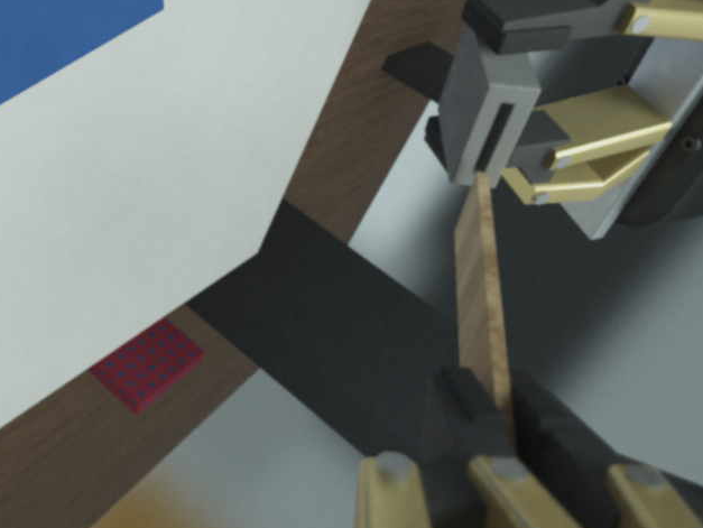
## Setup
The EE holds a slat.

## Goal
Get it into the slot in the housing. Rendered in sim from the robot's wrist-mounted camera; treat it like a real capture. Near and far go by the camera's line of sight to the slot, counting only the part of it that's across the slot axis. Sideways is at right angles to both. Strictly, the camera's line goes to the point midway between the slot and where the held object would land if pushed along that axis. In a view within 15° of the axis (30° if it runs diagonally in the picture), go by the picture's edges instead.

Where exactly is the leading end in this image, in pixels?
(470, 203)

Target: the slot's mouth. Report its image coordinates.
(492, 140)

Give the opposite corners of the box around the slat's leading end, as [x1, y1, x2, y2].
[454, 171, 488, 232]

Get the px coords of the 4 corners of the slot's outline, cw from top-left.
(501, 102), (515, 103), (483, 175), (470, 173)

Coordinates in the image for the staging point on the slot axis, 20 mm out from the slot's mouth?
(506, 197)

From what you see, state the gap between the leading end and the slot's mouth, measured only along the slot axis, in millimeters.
4.1

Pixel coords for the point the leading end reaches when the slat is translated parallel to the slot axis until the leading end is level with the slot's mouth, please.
(468, 192)

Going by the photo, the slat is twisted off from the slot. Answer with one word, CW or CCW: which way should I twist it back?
CW

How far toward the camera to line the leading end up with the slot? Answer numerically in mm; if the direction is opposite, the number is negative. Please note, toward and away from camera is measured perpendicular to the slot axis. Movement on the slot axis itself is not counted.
+15.1

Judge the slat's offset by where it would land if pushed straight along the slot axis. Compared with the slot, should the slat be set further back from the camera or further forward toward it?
Further forward

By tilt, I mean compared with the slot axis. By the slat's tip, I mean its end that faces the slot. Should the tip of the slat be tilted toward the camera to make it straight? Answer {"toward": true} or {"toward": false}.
{"toward": true}

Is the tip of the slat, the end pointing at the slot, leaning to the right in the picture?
Yes

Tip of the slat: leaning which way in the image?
Right
